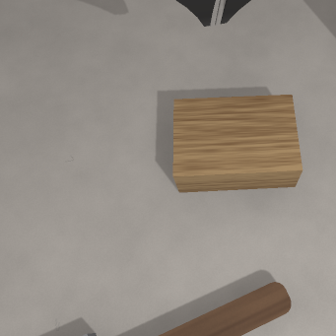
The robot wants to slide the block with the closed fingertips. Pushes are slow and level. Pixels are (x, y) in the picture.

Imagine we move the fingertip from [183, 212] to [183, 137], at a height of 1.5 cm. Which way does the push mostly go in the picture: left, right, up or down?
up

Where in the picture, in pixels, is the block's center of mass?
[235, 143]

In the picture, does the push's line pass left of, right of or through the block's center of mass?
Left of it

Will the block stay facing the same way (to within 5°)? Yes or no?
No
